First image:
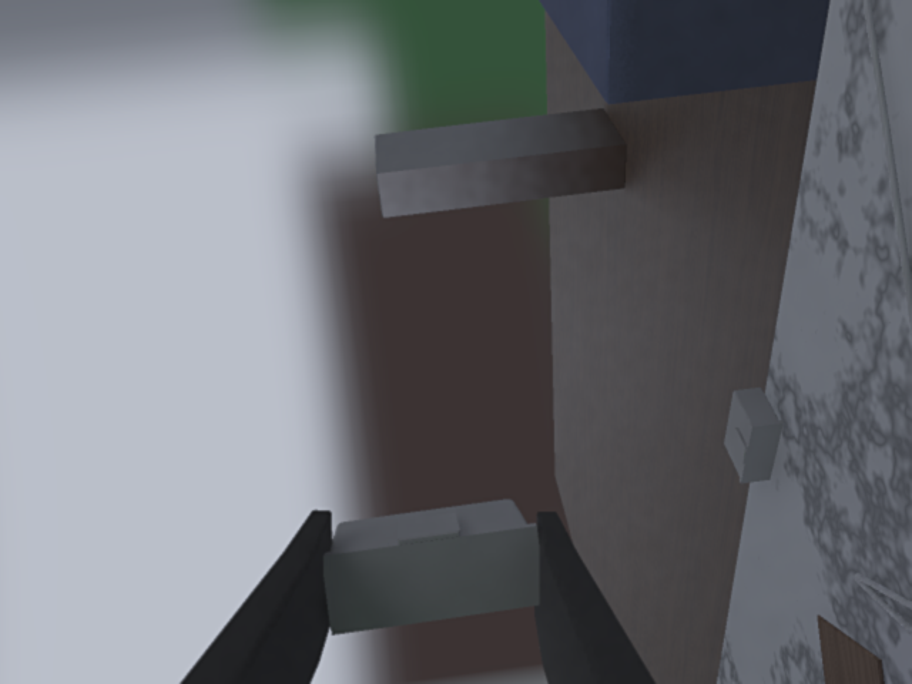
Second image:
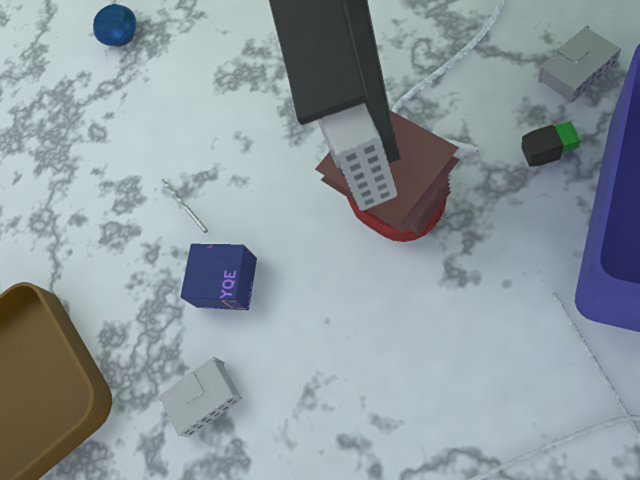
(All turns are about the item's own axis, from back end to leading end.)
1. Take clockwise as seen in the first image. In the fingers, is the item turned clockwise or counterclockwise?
Counterclockwise

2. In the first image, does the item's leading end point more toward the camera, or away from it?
Away

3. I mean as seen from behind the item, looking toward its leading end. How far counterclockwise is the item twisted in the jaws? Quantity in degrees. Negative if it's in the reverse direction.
7

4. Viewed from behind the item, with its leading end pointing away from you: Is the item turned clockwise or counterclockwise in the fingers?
Counterclockwise
